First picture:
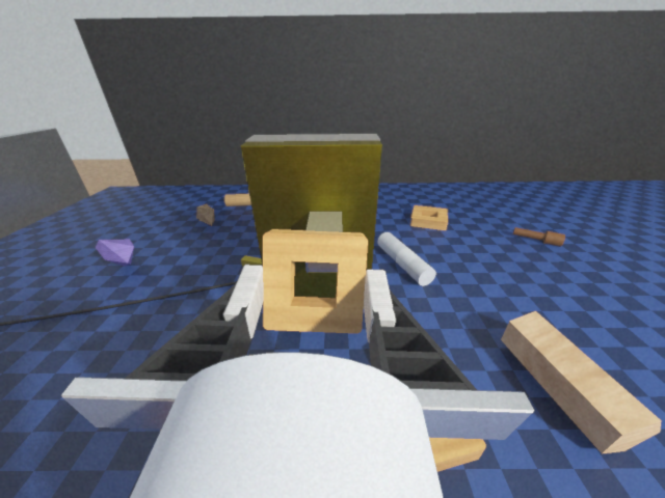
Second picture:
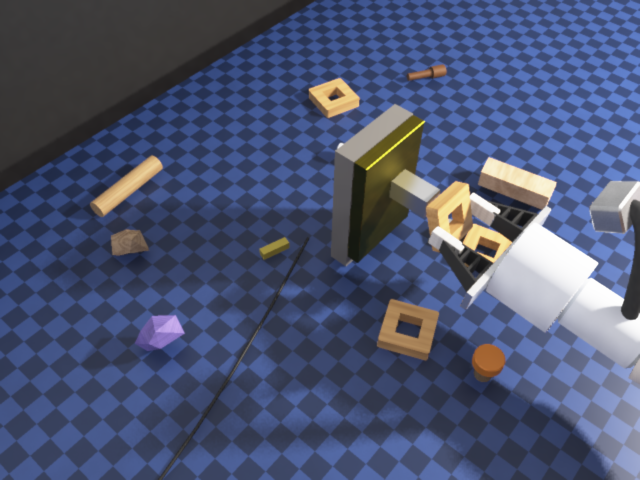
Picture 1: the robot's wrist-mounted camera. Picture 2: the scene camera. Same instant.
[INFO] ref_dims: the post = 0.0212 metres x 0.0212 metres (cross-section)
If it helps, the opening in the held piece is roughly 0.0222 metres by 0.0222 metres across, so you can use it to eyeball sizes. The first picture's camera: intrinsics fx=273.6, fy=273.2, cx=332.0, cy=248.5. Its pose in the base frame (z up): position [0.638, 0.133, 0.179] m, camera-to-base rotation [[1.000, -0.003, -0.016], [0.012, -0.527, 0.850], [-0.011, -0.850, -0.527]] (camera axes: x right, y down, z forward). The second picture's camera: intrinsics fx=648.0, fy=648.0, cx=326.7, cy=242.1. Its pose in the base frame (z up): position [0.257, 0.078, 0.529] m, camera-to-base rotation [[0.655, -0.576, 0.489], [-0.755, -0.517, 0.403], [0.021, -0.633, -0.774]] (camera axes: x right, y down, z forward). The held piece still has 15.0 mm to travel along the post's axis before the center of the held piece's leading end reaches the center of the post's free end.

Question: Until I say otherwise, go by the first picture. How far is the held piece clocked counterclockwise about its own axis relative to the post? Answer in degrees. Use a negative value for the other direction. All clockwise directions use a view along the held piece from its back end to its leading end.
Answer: -3
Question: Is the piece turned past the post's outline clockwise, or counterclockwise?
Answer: clockwise
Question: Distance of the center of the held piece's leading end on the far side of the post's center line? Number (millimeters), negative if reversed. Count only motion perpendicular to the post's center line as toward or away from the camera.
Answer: 1.6
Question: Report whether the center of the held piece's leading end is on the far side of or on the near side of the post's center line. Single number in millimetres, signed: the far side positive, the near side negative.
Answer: 1.6
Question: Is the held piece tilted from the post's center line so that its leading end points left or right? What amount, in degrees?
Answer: 2° right
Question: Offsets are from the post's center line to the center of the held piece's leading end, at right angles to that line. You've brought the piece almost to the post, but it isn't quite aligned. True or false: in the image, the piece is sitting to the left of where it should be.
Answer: True
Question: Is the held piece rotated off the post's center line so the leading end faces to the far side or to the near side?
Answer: Far side
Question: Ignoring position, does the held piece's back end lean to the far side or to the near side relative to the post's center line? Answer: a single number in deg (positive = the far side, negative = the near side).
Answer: -21
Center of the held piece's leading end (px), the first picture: [315, 277]
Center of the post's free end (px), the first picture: [323, 258]
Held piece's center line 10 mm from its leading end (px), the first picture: [314, 283]
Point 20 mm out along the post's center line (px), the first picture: [322, 281]
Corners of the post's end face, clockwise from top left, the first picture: [306, 245], [339, 245], [339, 271], [308, 271]
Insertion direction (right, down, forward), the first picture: [0.01, -0.53, 0.85]
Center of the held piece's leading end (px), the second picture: [444, 216]
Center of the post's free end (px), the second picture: [433, 204]
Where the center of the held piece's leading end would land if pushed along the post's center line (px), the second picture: [430, 207]
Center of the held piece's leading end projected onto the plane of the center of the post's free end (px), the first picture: [317, 260]
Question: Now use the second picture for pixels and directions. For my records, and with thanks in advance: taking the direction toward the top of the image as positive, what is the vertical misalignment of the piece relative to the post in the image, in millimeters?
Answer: -3.6 mm
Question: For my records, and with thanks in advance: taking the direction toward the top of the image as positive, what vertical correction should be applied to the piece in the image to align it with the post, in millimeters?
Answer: +3.6 mm
